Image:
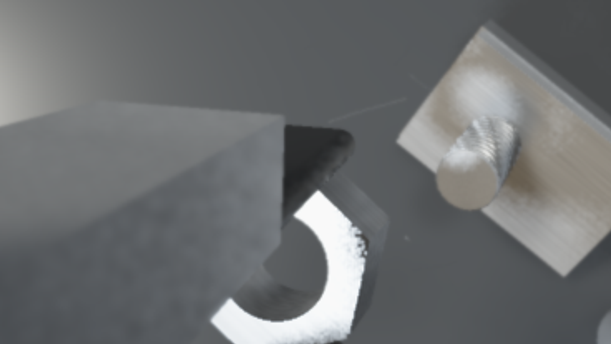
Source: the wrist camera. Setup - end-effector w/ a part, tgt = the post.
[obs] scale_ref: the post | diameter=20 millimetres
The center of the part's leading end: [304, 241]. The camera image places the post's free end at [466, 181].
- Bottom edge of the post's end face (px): [466, 209]
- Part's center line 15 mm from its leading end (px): [277, 263]
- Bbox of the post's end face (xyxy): [437, 152, 496, 209]
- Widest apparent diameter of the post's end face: 62 px
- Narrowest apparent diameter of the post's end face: 54 px
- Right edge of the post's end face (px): [496, 185]
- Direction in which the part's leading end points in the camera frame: [0.12, -0.12, 0.99]
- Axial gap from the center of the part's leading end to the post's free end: 76 mm
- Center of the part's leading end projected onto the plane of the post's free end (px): [422, 121]
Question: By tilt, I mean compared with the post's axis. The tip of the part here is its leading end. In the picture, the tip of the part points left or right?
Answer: left
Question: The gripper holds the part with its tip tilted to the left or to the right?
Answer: The tip is tilted to the left.
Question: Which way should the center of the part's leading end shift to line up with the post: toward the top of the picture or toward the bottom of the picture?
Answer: Down
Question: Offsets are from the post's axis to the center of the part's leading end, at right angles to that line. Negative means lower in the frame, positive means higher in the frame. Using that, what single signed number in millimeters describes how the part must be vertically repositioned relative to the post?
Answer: -18 mm
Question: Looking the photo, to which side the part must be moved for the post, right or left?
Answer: Right
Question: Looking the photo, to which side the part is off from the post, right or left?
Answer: Left
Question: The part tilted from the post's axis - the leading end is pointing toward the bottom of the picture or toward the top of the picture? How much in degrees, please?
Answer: Down, 12.8 deg
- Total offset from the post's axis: 22 mm
